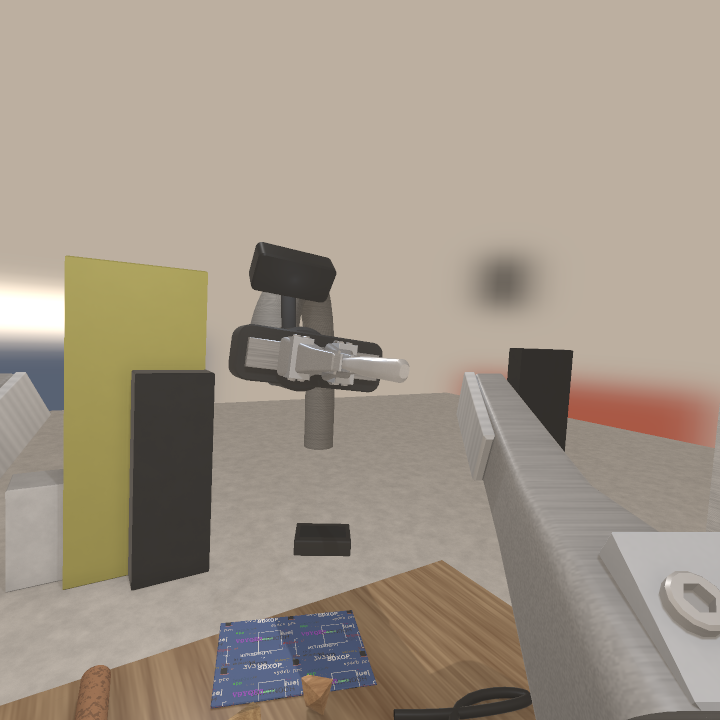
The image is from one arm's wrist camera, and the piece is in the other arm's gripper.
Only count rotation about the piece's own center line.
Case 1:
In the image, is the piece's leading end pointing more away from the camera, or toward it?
Toward

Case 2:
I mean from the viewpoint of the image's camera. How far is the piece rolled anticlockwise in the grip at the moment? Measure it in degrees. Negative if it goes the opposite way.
-5

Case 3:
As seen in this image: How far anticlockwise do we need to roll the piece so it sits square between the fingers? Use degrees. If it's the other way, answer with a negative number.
+5
